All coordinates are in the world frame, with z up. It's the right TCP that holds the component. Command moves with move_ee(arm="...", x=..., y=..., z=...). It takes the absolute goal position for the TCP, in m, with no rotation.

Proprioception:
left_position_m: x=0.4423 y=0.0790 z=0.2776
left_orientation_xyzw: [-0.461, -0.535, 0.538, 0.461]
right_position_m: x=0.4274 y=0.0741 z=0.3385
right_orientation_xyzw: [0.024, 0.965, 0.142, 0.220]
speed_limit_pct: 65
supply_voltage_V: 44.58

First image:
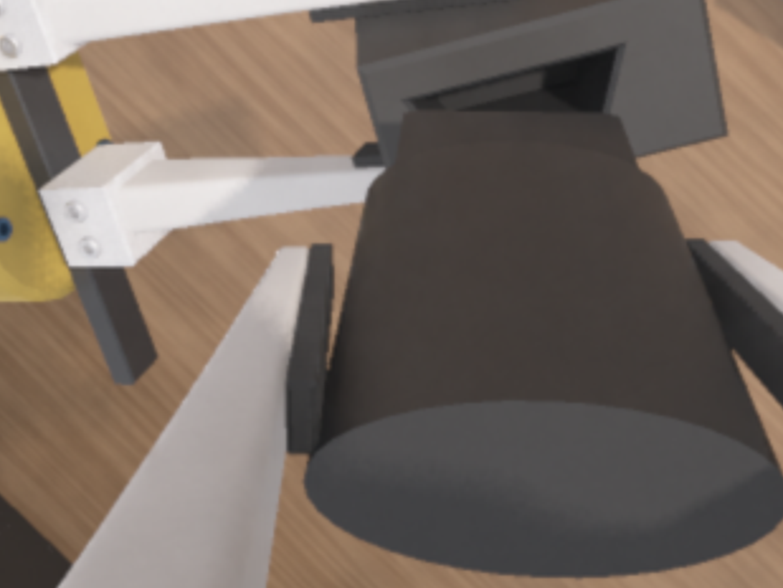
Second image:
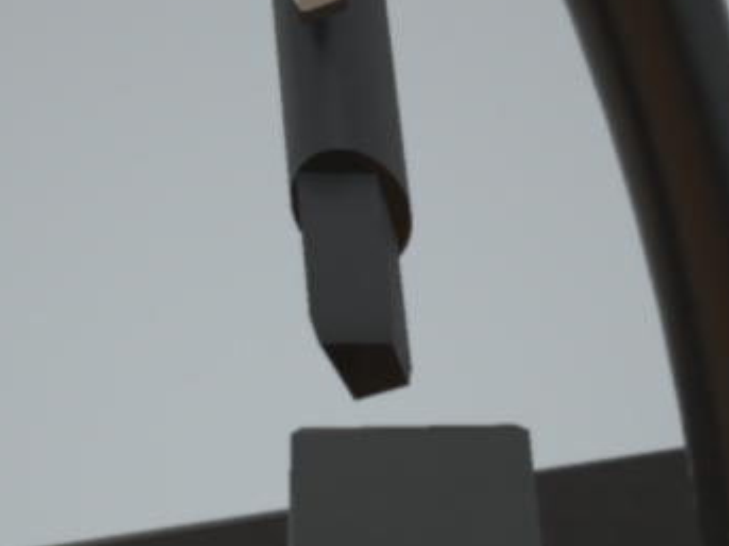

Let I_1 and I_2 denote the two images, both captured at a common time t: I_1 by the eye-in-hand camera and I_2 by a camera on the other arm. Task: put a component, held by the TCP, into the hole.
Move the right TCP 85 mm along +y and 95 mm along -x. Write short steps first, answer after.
Now at x=0.4274 y=0.0741 z=0.3385
Move by x=-0.0950 y=0.0850 z=0.0000
x: 0.4274 - 0.0950 = 0.3324
y: 0.0741 + 0.0850 = 0.1591
z: 0.3385 + 0.0000 = 0.3385
=> move_ee(arm="right", x=0.3324, y=0.1591, z=0.3385)
